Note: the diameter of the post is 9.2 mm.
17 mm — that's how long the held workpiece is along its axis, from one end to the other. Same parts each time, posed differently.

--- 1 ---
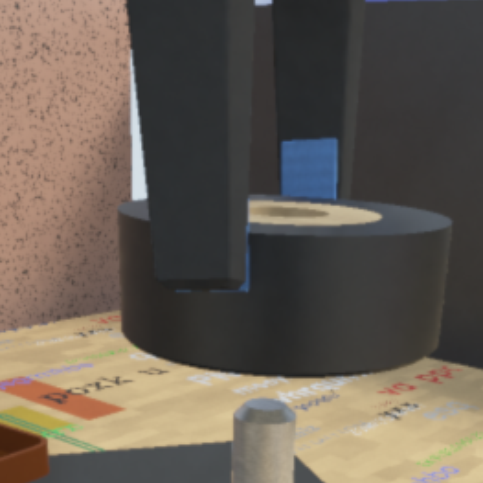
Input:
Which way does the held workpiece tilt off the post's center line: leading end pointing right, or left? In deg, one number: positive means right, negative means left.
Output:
0

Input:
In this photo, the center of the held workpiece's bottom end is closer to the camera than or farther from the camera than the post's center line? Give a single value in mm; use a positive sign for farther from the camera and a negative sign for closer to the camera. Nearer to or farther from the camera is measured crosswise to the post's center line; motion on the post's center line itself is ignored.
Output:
0.0

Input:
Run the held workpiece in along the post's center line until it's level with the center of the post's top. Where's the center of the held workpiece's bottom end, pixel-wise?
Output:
(276, 404)

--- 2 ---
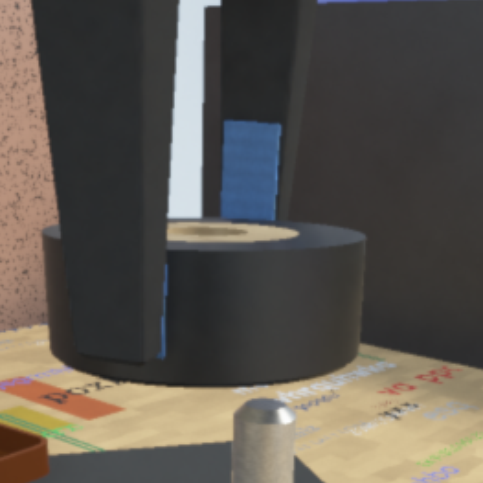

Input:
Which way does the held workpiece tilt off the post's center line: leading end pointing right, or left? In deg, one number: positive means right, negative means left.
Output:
1

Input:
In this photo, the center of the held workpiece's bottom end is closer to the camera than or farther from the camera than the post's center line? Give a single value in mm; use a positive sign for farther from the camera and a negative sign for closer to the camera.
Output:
3.2

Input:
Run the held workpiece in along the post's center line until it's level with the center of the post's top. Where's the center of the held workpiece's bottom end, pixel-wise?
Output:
(205, 395)

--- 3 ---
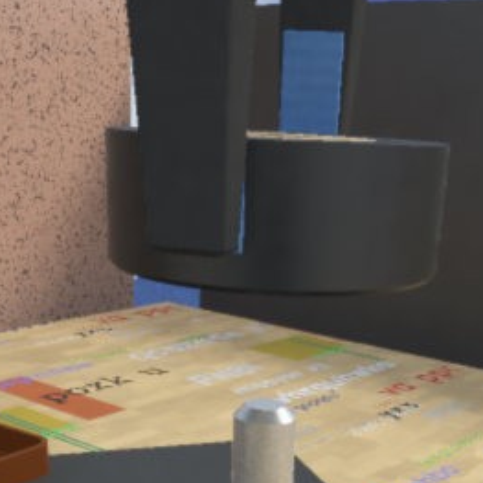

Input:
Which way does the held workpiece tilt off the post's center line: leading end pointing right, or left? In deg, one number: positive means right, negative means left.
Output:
0

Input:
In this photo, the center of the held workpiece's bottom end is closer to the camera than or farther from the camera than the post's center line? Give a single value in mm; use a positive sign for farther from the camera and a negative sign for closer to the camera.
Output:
0.0

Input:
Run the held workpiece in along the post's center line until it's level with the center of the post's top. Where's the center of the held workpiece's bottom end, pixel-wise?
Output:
(265, 403)

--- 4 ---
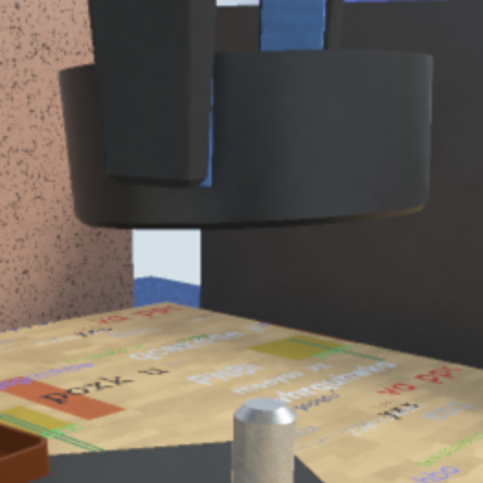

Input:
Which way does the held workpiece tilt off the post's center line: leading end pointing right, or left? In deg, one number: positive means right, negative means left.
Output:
5

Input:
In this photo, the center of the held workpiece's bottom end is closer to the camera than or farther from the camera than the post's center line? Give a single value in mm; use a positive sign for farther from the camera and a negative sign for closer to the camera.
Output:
-6.4

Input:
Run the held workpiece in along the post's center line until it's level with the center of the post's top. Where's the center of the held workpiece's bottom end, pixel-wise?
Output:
(244, 416)

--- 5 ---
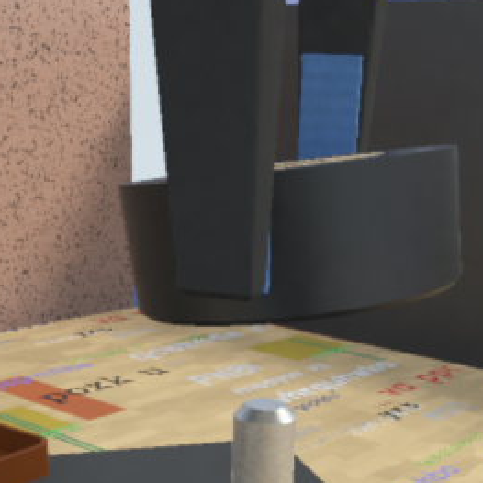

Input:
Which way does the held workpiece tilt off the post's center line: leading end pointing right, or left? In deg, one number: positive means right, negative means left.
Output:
9

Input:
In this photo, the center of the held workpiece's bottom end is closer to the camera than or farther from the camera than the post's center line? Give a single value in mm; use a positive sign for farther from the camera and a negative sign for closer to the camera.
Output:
-0.4

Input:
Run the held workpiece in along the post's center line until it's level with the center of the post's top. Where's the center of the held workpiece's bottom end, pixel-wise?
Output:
(292, 406)
